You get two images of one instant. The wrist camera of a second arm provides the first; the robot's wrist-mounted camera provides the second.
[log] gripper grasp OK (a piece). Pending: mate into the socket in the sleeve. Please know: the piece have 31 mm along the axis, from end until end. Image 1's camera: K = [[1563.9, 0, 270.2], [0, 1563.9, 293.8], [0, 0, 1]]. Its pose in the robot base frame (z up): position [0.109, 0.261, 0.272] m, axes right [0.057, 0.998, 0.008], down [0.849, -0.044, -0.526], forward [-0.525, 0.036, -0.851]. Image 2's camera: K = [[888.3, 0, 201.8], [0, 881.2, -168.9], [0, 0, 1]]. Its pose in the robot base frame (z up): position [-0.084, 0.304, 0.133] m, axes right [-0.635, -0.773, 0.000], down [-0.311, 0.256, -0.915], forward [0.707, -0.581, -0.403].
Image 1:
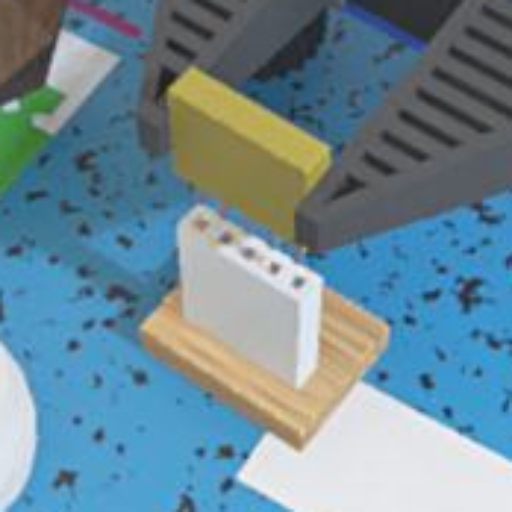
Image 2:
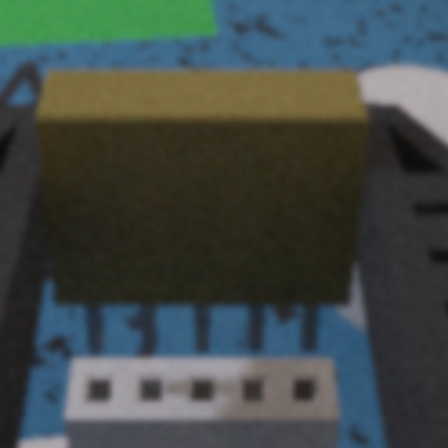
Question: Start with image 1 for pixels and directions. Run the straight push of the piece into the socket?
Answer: Yes. It's lined up and straight, so push it straight in.
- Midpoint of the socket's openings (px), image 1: (248, 251)
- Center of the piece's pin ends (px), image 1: (248, 231)
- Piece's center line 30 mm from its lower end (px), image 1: (247, 121)
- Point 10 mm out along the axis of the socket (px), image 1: (248, 218)
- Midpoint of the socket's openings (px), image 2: (202, 388)
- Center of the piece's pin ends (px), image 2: (202, 345)
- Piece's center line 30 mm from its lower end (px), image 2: (202, 100)
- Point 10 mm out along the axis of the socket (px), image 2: (202, 319)
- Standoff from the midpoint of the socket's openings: 6.4 mm
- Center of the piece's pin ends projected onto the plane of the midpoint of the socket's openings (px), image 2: (202, 388)
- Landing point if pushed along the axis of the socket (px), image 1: (248, 251)
